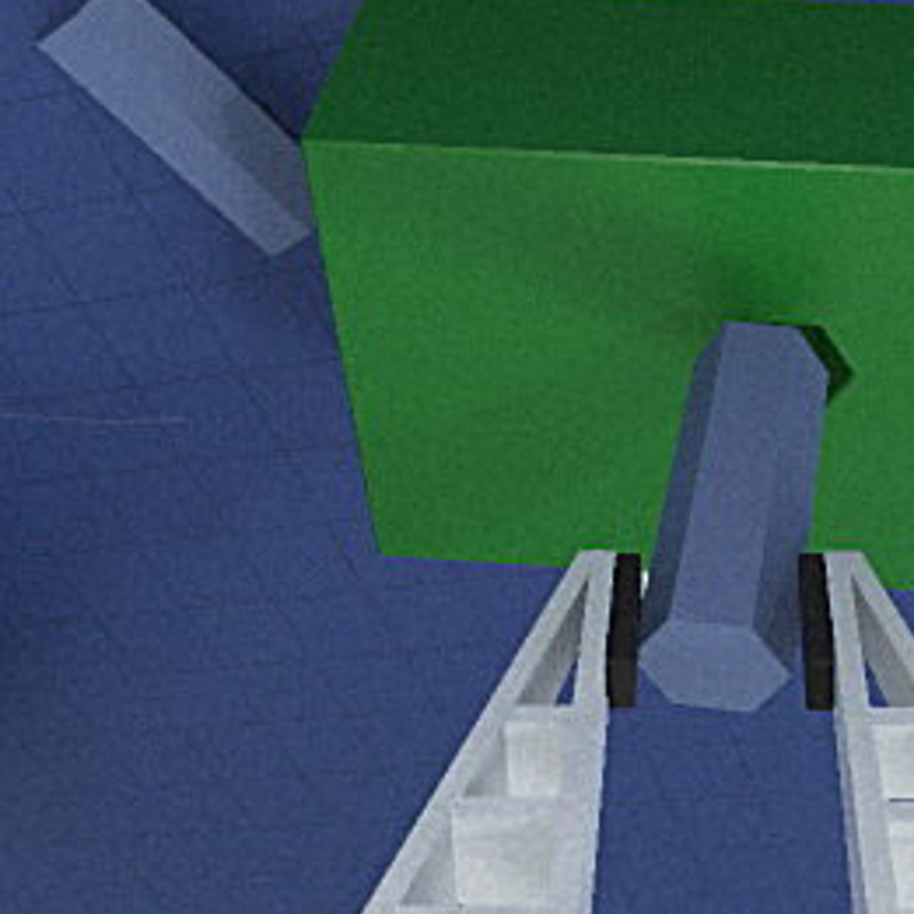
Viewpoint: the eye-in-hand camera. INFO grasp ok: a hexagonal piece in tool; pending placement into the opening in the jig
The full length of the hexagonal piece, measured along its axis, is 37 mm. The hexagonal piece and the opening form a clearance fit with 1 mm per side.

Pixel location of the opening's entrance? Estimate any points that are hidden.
(778, 372)
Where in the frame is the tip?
(761, 366)
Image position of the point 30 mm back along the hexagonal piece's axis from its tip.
(721, 603)
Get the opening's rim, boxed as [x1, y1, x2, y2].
[709, 323, 849, 419]
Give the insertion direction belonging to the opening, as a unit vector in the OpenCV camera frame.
[0.09, -0.62, 0.78]
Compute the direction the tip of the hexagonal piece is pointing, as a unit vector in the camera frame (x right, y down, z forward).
[0.16, -0.62, 0.77]
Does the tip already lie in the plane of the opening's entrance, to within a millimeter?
No
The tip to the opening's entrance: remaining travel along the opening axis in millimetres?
6.0 mm
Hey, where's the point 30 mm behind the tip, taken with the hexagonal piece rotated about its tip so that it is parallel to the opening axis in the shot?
(747, 605)
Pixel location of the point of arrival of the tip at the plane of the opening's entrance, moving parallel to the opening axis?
(763, 326)
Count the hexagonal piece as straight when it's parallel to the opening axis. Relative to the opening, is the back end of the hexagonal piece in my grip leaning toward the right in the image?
No
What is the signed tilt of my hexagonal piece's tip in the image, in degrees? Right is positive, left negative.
4°
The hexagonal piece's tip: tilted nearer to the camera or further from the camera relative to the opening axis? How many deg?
0°
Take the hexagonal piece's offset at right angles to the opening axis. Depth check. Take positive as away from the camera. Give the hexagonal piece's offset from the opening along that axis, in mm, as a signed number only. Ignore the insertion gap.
-6.6
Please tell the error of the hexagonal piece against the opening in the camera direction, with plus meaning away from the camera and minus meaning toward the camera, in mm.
-6.6 mm
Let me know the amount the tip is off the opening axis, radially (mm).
6.9 mm
